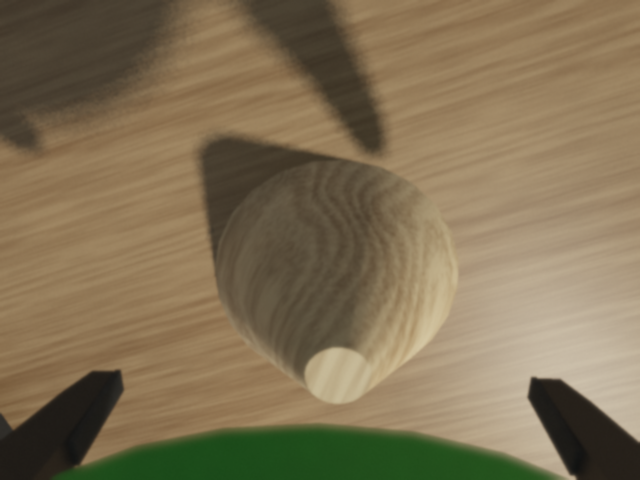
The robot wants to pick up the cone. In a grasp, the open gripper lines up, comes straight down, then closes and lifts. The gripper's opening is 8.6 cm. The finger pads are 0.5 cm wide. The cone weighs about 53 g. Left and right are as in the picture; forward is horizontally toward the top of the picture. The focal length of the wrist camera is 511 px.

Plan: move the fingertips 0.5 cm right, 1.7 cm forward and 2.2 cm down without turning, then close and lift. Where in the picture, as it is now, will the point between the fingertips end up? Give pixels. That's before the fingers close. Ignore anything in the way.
(344, 266)

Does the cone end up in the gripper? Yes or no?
No

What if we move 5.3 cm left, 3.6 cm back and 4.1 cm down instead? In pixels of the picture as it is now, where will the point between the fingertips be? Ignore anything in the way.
(156, 392)

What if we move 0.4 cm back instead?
(324, 399)

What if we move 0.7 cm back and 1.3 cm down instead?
(325, 371)

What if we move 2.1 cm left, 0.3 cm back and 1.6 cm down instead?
(239, 349)
